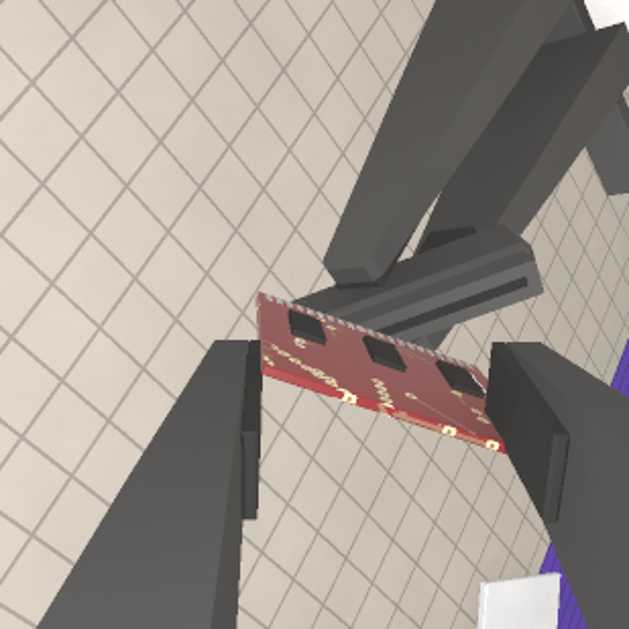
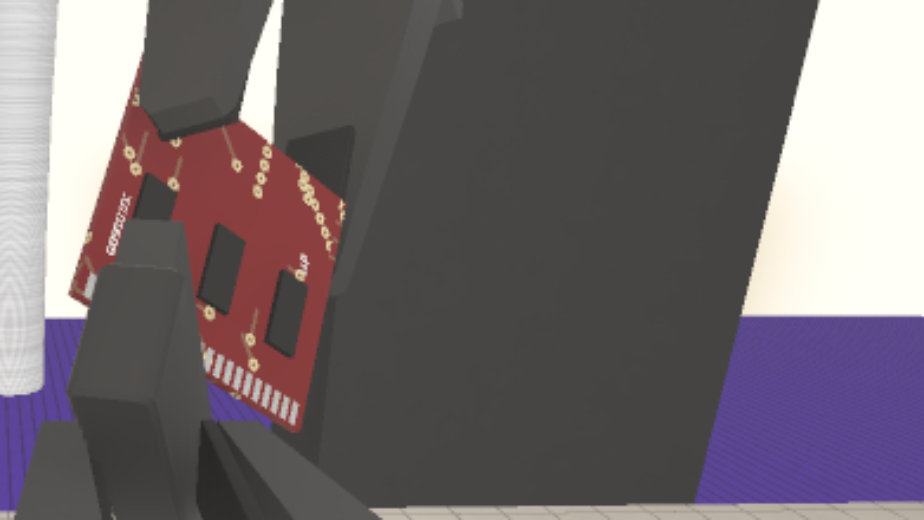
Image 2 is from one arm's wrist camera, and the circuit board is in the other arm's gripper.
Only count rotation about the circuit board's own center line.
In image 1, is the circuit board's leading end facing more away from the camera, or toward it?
away

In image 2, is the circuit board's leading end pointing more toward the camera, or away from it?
toward

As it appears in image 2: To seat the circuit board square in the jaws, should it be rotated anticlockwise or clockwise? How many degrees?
clockwise, 19°
